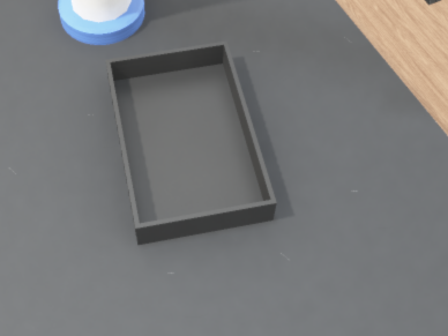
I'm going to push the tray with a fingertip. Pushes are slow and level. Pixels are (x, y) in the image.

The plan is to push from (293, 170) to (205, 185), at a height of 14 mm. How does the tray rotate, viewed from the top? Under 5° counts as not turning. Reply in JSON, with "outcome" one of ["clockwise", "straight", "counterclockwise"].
{"outcome": "clockwise"}
